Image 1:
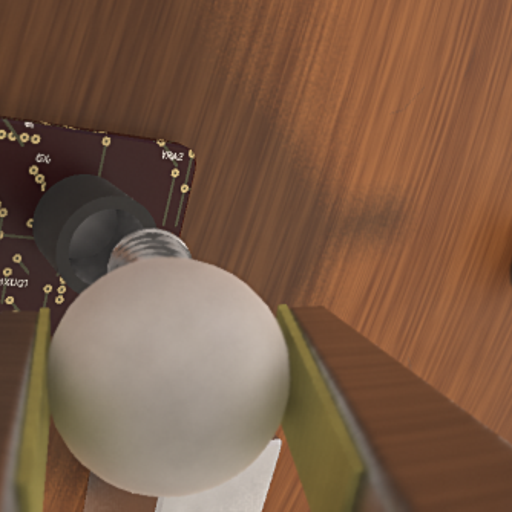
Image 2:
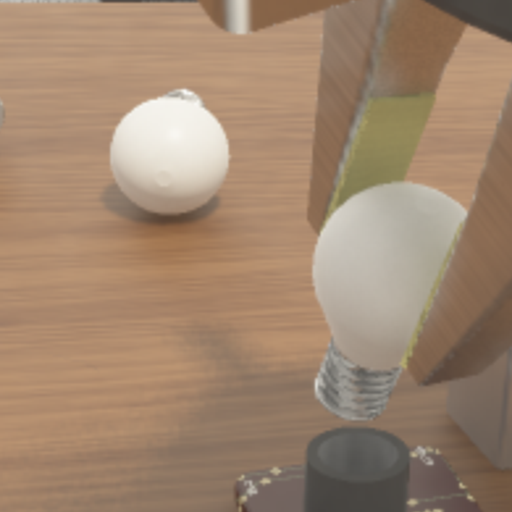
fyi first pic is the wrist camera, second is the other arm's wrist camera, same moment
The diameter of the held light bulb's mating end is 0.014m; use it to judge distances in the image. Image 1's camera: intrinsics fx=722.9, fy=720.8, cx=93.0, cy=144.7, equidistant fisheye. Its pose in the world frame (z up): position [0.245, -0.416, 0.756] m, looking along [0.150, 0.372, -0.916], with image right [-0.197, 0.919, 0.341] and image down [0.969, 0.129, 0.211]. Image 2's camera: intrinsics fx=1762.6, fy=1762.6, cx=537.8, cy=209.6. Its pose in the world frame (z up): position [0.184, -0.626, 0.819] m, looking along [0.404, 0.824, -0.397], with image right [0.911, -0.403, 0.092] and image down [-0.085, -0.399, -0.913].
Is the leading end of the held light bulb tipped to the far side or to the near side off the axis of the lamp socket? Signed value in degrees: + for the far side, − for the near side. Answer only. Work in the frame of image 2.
+15
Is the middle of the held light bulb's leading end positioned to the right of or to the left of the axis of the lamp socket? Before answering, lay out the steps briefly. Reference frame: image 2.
Leading end at [349, 395], lamp socket at [358, 453]
Gap along the axis ≈ 10.8 mm
Pushed straight in, it lands at [347, 446]
Its miss has a component of 11.7 px left
Scale that way ≈ 5.47 px/mm
Offset = 11.7 / 5.47 = 2.1 mm
=> left
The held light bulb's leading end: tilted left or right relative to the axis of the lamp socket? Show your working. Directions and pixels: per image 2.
Leading end at [349, 395]
30 mm back along its center line: [398, 276]
If it were straight, that would be at [358, 246]
The difference has a component of 41.3 px right
At about 5.78 px/mm, that's 41.3 / 5.78 = 7.1 mm
Its tail end leans asin(7.1 / 30) = 14° that way, so its leading end points left
=> left
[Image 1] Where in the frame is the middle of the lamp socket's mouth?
[108, 248]
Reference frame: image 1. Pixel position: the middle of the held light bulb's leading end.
[150, 265]
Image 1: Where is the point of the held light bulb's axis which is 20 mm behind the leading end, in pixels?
[160, 328]
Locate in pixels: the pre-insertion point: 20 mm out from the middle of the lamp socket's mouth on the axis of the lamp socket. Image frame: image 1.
[156, 293]
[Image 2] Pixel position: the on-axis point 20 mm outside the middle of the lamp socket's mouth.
[364, 357]
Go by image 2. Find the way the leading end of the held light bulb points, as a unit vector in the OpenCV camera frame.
[-0.34, 0.74, 0.58]
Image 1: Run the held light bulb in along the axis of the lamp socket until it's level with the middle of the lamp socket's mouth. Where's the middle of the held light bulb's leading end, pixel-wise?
[124, 243]
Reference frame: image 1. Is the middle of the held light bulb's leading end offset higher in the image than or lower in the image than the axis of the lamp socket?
higher
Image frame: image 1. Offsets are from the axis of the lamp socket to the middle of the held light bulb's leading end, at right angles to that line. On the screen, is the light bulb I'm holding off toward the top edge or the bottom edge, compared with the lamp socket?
top
